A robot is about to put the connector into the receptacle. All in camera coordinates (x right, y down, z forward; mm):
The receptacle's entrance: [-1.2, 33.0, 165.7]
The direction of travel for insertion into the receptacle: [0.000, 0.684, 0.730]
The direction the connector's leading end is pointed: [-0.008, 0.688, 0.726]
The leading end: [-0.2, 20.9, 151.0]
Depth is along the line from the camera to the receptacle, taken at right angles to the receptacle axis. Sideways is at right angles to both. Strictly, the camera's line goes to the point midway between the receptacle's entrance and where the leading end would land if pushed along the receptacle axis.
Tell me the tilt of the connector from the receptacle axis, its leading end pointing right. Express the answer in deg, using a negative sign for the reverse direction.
0

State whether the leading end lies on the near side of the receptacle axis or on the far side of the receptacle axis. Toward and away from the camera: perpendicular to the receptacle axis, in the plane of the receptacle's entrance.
Near side

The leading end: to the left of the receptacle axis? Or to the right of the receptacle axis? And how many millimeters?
Right, 1 mm

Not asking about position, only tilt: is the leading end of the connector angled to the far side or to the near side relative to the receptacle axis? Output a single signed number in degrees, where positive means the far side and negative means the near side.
0
